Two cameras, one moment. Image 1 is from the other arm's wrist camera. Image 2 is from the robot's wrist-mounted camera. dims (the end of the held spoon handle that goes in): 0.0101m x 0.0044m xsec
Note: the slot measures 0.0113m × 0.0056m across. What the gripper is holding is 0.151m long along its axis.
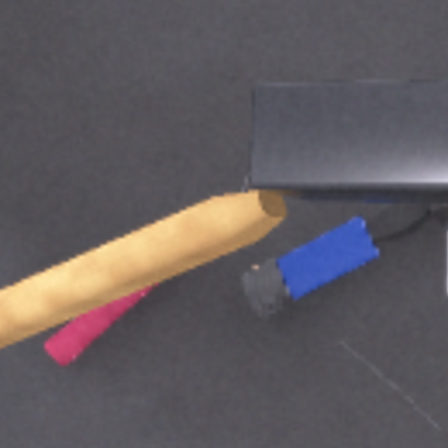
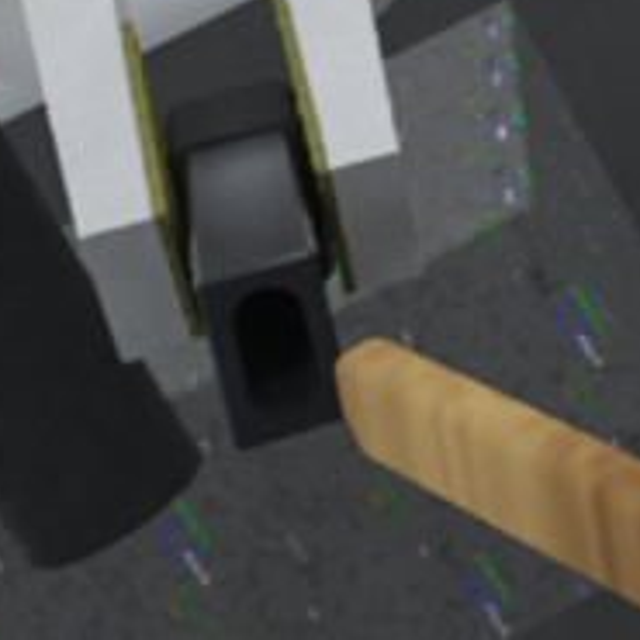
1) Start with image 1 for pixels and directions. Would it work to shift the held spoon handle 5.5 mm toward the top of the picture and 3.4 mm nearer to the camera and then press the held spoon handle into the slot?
Not yet. Swing the held spoon handle's back end 22° toward the top of the picture, pivoting on its leading end. Roll it 2° anticlockwise, as seen from its back end. Then make that move, and push it straight in.
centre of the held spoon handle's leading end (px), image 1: x=272, y=203
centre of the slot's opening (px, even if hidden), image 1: x=283, y=145
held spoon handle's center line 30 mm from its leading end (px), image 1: x=23, y=310
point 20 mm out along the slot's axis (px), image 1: x=94, y=145
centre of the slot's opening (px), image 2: x=276, y=351
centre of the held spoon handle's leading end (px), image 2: x=355, y=386
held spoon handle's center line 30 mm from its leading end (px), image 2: x=553, y=488
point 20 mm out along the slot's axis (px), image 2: x=292, y=451
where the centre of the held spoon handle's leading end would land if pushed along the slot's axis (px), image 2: x=352, y=374
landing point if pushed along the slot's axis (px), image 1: x=297, y=204
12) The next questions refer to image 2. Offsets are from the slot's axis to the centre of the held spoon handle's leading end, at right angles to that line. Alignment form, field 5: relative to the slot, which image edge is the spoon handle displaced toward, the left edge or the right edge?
Right edge
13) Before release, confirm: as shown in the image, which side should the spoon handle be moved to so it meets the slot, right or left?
Left
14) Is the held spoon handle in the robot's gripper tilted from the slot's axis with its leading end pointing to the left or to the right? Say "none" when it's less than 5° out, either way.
left
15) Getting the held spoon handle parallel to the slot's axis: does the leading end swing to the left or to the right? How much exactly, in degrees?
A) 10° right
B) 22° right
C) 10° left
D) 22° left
B
